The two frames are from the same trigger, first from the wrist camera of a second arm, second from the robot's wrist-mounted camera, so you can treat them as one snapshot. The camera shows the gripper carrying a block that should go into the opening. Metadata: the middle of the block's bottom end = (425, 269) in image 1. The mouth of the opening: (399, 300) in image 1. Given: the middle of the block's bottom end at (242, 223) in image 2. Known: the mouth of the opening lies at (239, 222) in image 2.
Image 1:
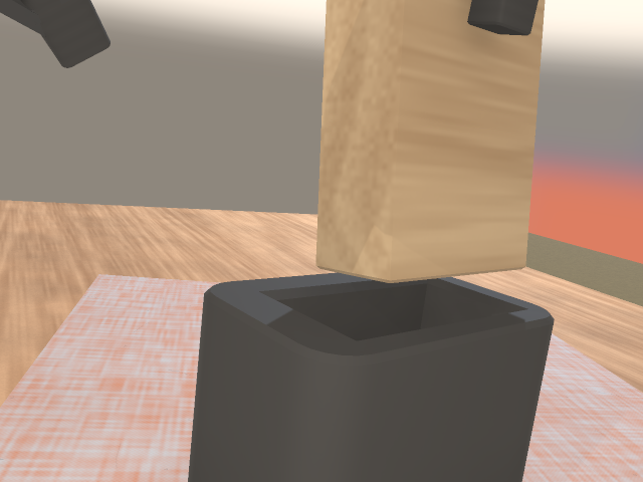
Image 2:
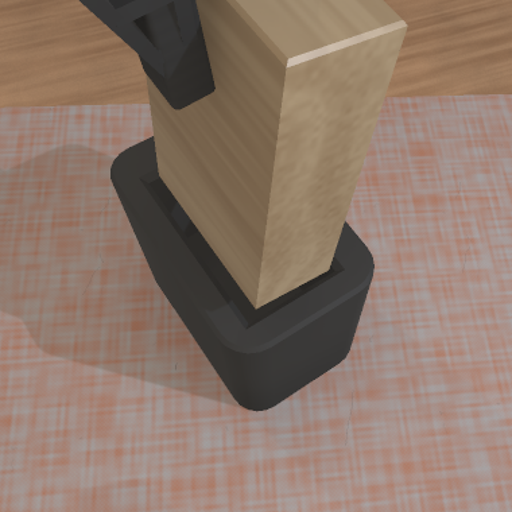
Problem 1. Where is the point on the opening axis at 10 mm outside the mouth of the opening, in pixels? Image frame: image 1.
(405, 262)

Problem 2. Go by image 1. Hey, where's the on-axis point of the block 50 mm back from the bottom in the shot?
(437, 66)

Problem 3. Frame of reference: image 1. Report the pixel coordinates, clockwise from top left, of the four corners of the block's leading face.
(320, 269), (451, 259), (521, 269), (389, 283)

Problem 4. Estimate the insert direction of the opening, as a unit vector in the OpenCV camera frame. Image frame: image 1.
[-0.12, 0.98, 0.18]

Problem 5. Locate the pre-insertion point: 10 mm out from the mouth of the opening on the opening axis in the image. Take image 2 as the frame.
(237, 203)

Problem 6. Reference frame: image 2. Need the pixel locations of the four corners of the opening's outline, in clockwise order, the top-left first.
(147, 179), (231, 137), (335, 267), (248, 320)

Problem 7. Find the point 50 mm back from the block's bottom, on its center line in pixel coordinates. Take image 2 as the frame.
(251, 79)

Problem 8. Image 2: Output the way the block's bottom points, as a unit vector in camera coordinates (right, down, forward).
[-0.16, 0.45, 0.88]

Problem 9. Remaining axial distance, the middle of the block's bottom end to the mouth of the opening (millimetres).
8.4 mm

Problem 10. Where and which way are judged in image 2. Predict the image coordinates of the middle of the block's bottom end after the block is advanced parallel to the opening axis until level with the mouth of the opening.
(244, 238)

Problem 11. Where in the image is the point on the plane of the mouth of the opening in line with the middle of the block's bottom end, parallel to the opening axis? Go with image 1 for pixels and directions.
(420, 300)

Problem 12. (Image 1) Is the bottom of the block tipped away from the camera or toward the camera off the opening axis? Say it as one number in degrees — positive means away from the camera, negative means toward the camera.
-4

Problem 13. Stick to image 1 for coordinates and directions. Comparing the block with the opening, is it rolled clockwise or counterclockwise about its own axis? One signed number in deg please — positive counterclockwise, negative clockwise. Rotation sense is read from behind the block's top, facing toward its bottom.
0

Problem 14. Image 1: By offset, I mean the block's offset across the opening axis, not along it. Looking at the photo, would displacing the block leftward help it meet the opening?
Yes

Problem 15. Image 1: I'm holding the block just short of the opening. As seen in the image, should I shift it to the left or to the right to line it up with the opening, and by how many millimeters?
To the left, 5.1 mm

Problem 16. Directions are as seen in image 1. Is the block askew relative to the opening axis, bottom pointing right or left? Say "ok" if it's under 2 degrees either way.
right

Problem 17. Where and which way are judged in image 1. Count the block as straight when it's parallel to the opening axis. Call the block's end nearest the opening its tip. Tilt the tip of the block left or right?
Left
